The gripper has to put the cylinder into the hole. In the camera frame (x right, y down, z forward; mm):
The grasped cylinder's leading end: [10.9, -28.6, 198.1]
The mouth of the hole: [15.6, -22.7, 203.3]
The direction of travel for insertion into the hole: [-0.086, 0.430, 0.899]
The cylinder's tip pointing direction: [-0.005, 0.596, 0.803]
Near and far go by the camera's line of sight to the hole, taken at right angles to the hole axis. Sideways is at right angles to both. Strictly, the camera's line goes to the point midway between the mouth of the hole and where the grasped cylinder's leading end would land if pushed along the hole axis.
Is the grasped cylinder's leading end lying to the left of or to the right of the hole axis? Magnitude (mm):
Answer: 5.9 mm left
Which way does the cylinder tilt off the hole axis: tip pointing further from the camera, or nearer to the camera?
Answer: nearer
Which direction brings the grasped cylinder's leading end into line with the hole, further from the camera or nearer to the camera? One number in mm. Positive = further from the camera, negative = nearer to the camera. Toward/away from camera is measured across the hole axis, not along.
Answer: -1.8
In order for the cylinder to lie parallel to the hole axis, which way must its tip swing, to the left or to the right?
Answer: left
